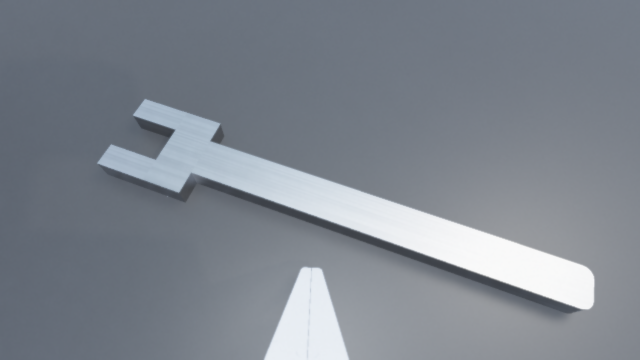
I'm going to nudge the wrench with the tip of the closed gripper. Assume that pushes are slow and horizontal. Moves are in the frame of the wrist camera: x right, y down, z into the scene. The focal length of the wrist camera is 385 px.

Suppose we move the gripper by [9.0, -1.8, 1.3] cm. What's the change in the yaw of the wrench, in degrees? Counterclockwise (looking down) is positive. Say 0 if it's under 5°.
15

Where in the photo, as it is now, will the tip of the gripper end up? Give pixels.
[563, 212]

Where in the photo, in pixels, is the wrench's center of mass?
[315, 200]

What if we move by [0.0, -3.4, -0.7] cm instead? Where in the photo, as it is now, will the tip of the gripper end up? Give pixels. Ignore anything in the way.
[310, 165]

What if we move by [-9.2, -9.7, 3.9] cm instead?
[96, 21]
